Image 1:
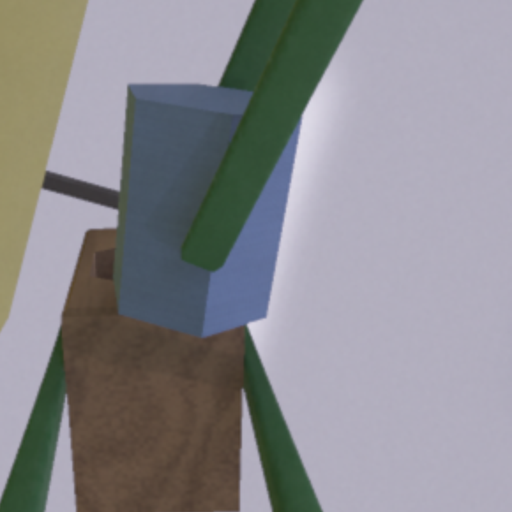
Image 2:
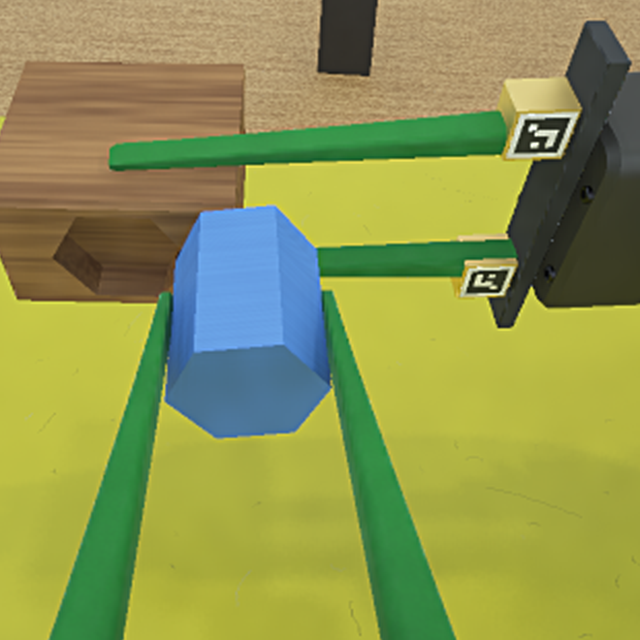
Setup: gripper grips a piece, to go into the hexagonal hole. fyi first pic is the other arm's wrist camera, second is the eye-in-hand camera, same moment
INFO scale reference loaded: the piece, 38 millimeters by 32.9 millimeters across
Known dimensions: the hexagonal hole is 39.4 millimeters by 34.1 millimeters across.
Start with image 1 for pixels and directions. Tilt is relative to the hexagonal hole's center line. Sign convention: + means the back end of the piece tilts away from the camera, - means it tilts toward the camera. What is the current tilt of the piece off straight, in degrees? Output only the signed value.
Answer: -3

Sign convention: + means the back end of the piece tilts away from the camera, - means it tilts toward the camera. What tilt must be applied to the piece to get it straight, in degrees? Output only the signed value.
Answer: +3

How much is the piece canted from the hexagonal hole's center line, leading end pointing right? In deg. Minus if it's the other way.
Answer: -7

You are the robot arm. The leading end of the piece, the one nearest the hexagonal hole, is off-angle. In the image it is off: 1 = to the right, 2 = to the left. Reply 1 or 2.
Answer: 2

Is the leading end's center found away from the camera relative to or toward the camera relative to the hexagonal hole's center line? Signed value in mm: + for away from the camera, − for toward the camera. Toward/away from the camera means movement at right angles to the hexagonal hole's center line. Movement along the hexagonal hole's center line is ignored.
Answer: -35

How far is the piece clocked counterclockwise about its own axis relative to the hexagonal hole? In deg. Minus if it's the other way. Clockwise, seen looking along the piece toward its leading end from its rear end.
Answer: +6

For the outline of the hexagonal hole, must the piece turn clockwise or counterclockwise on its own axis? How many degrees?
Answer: 6° clockwise
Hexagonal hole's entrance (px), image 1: [152, 262]
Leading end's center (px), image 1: [186, 296]
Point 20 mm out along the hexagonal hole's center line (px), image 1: [150, 193]
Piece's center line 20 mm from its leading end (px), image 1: [196, 215]
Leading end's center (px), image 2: [245, 255]
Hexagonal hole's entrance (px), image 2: [121, 259]
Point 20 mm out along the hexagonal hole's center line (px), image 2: [111, 317]
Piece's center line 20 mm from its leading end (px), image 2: [246, 310]
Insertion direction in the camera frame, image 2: [0.03, -0.77, 0.64]
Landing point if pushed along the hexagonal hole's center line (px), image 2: [246, 244]
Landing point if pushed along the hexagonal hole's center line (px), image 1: [186, 312]

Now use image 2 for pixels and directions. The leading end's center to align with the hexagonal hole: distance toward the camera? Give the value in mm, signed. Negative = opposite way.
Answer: -13

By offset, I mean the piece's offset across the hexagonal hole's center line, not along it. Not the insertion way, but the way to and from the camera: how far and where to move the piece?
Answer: 13 mm farther from the camera
